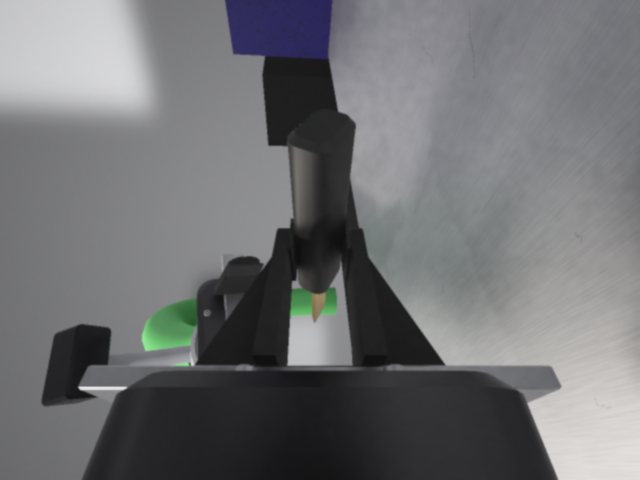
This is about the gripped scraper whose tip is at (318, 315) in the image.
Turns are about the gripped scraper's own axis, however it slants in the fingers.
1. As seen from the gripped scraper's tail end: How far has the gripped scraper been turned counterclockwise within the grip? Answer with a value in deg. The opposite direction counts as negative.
-28
